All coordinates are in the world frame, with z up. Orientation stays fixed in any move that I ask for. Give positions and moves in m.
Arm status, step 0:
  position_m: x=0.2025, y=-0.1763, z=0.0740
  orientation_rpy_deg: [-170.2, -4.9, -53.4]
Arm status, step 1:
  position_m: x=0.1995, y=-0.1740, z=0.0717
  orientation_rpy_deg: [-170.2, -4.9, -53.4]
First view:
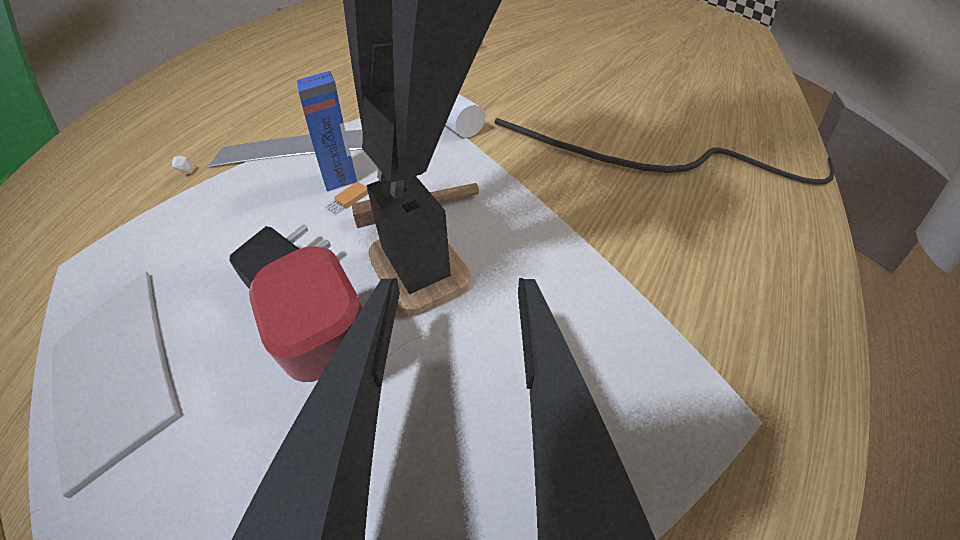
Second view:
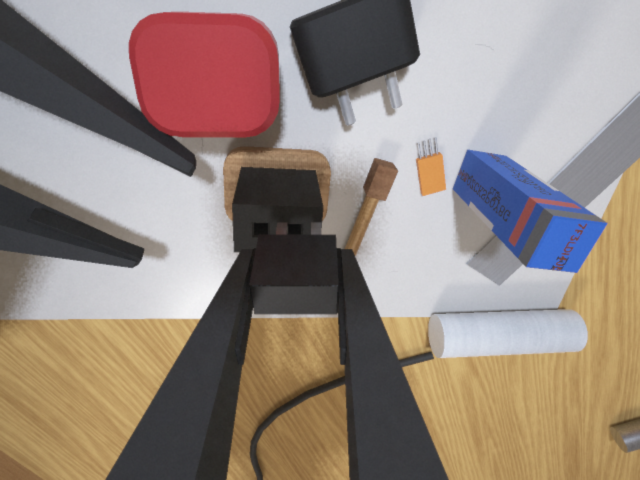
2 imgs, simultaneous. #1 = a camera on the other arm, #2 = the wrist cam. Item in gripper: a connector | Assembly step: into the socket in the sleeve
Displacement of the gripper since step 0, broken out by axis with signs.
x=-0.0030, y=0.0023, z=-0.0023
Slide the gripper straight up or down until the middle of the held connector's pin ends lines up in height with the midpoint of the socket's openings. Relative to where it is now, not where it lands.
x=0.0000, y=0.0000, z=-0.0011
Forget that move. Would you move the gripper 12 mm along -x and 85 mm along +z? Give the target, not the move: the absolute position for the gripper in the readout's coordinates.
x=0.1875, y=-0.1740, z=0.1567
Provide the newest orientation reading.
[-170.2, -4.9, -53.4]
